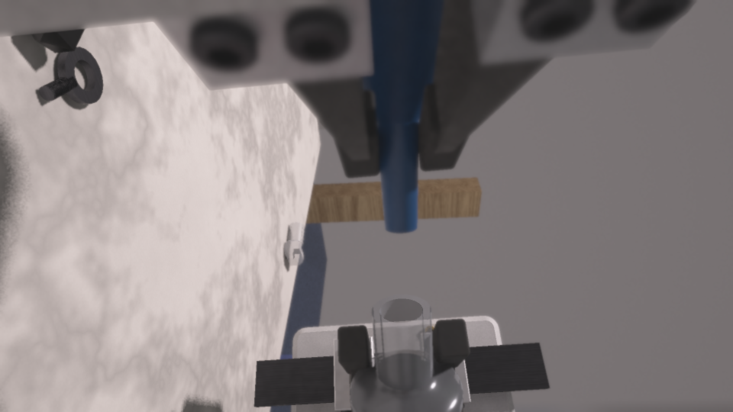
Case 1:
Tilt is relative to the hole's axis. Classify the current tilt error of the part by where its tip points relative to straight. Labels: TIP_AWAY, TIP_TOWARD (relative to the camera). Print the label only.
TIP_TOWARD
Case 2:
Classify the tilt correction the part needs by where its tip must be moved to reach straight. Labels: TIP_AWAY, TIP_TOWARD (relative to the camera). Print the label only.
TIP_AWAY
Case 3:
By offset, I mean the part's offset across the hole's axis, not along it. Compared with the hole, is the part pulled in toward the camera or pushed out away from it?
Pushed out
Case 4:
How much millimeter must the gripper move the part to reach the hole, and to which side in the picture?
1.2 mm to the left
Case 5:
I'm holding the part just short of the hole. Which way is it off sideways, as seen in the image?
Right.
